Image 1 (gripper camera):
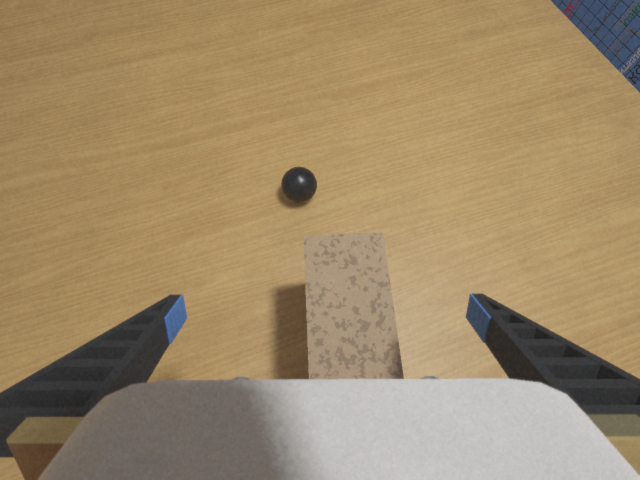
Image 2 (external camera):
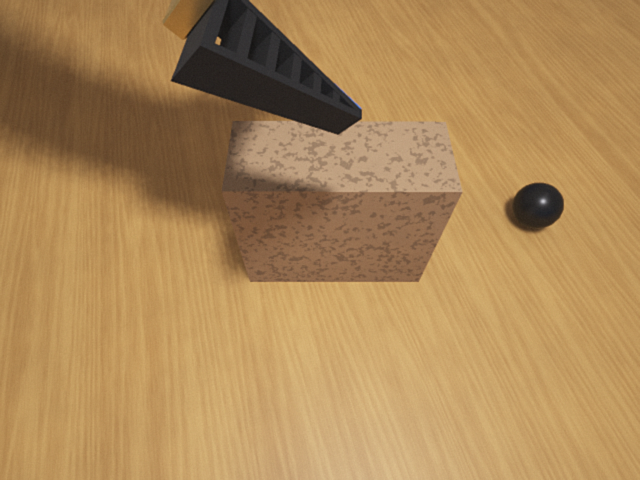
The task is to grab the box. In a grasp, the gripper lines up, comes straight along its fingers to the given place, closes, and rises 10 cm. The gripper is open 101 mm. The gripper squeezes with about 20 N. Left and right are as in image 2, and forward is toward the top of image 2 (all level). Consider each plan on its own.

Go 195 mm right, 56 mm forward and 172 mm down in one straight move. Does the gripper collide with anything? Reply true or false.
true

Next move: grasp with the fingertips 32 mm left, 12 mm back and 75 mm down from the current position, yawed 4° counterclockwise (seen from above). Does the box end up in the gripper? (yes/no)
yes

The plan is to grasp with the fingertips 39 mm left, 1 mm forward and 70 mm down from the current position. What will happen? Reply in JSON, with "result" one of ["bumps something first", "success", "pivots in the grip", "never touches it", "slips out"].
{"result": "success"}

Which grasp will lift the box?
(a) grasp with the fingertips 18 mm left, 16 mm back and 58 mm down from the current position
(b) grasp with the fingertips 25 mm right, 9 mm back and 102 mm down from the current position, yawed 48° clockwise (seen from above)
(a)

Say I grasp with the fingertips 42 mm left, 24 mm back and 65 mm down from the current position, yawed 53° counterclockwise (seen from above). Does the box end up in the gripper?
No.

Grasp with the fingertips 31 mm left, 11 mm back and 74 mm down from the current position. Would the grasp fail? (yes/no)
no

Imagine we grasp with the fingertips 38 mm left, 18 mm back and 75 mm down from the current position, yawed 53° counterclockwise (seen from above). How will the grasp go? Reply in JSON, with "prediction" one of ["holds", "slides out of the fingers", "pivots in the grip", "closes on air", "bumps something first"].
{"prediction": "slides out of the fingers"}

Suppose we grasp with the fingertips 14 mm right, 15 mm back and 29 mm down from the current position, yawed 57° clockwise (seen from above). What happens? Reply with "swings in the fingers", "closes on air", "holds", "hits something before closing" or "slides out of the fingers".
closes on air

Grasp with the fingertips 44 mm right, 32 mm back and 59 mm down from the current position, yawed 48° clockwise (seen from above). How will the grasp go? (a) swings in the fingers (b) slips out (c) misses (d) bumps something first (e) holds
b

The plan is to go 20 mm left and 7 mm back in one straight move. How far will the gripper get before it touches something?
All the way

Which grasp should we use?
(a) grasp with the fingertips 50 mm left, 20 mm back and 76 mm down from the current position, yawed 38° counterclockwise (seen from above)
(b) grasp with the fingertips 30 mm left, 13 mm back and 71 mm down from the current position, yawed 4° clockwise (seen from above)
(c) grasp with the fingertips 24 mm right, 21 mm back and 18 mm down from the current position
(b)

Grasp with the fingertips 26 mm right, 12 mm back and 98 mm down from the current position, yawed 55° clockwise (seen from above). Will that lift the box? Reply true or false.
false
